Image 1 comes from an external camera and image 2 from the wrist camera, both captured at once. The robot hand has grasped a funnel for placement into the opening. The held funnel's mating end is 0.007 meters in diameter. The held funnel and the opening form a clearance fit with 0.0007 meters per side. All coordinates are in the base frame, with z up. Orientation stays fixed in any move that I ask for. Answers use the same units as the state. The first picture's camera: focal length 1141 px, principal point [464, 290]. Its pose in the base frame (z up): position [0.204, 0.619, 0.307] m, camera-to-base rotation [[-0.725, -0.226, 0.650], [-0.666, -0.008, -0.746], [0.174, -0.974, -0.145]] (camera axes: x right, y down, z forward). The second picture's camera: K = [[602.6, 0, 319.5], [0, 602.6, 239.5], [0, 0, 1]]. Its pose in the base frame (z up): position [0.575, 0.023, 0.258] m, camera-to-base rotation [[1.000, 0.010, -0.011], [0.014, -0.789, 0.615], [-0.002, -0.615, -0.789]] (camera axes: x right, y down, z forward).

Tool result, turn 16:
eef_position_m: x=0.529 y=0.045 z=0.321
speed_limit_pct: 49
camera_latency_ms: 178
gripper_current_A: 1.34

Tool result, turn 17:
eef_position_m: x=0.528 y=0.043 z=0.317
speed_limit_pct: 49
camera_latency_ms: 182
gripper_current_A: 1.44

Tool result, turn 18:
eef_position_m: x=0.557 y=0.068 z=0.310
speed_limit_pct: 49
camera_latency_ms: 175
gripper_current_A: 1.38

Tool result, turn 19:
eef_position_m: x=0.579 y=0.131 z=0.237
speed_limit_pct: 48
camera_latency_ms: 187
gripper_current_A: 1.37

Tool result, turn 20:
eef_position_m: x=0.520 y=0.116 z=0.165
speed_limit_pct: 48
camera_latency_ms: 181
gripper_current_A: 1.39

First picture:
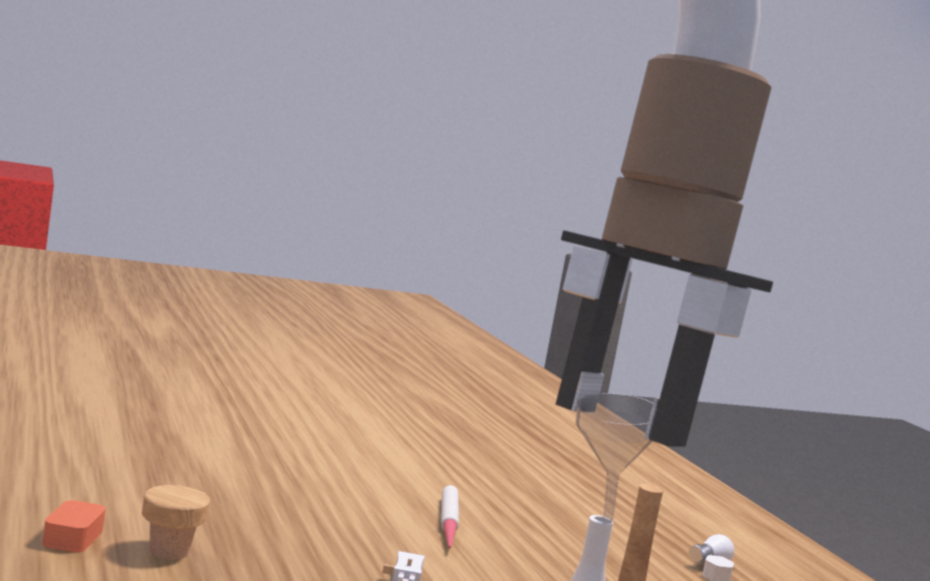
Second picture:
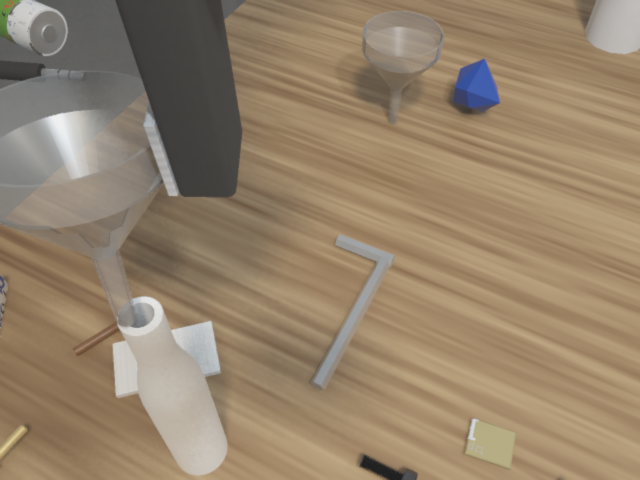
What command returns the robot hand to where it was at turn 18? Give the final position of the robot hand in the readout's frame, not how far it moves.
x=0.557 y=0.068 z=0.310
